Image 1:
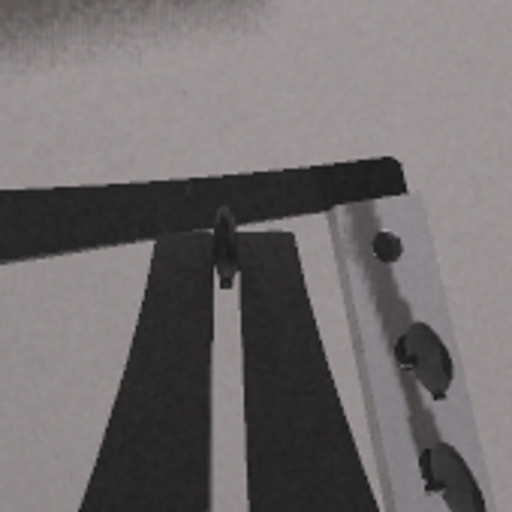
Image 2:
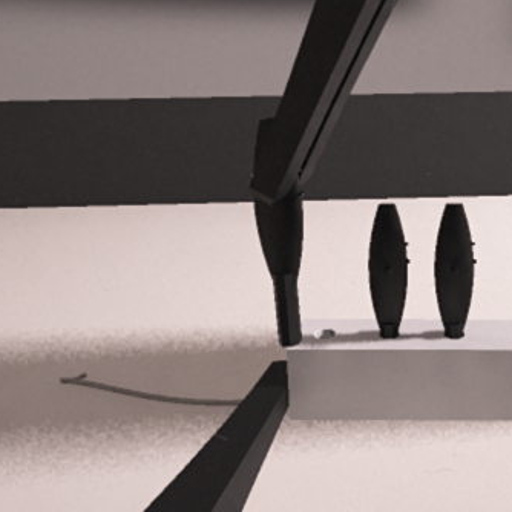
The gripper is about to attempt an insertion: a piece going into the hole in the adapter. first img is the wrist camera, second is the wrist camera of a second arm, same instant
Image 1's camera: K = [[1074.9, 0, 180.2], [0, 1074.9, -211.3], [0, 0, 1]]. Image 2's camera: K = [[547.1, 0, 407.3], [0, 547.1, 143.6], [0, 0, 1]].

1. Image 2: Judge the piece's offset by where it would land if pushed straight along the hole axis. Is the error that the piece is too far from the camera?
No
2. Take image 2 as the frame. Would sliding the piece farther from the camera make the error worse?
No
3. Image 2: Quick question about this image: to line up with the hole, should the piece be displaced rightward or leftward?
It should be displaced rightward.
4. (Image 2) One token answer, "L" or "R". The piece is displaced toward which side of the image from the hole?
L
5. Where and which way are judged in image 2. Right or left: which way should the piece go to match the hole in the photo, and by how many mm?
Right, 6.6 mm
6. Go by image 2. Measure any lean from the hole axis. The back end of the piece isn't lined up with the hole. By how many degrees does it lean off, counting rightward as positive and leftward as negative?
-2°
